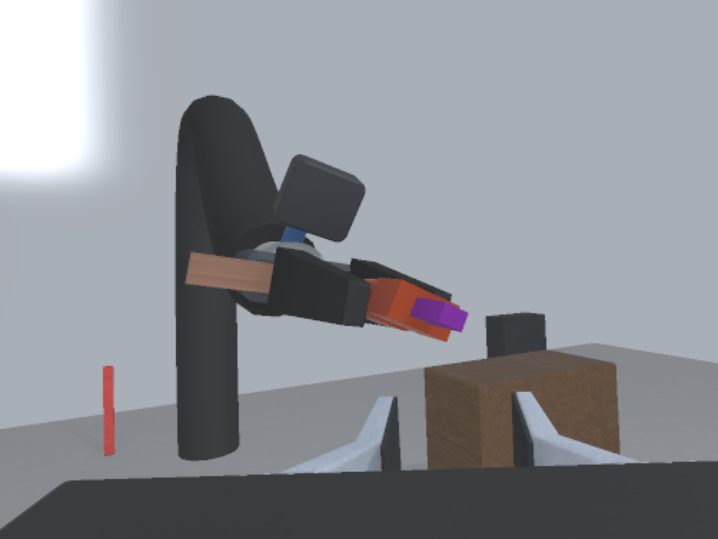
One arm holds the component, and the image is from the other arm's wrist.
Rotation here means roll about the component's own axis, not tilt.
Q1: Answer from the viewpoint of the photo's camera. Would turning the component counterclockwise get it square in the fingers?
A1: yes

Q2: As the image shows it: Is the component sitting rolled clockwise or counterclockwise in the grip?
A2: clockwise

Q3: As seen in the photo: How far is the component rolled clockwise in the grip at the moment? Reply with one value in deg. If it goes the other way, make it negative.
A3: 15
